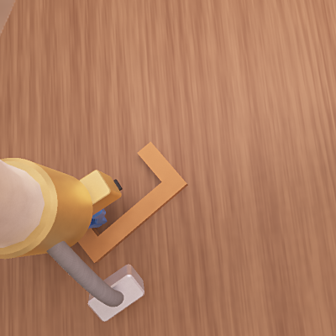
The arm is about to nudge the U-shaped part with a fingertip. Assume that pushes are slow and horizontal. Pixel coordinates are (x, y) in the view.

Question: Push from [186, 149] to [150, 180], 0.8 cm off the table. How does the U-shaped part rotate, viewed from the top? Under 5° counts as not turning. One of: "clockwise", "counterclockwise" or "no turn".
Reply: no turn
